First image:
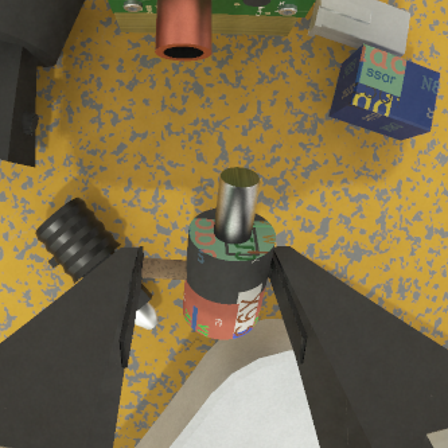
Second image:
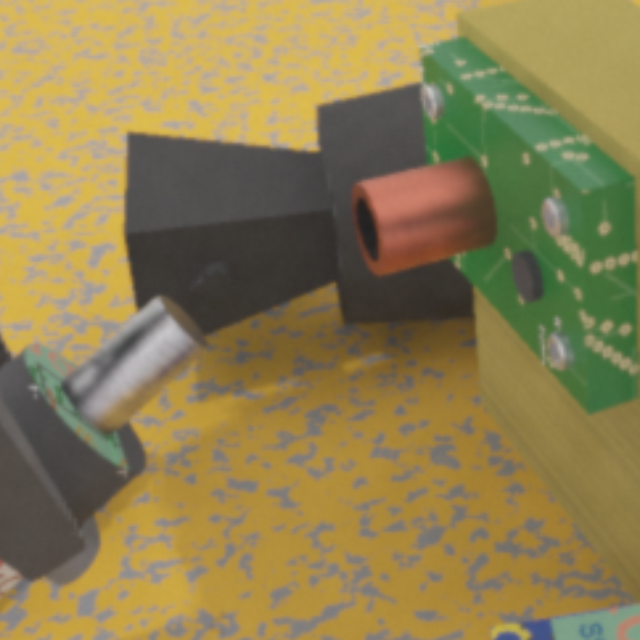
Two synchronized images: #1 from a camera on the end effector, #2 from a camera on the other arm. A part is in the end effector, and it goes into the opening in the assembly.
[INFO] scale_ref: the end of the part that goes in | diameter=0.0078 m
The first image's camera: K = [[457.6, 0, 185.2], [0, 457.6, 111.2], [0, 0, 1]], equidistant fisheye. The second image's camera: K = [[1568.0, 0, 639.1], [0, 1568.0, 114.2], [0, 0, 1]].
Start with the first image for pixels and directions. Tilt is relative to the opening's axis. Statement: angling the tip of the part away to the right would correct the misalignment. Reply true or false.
false

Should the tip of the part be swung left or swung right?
It should be swung left.

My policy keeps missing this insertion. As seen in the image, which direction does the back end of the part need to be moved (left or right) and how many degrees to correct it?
Right, 4 degrees

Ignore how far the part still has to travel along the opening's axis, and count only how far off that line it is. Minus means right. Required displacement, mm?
11.2 mm

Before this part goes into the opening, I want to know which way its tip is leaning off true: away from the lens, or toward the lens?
Toward the lens

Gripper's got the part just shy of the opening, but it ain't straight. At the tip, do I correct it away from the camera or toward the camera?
Away
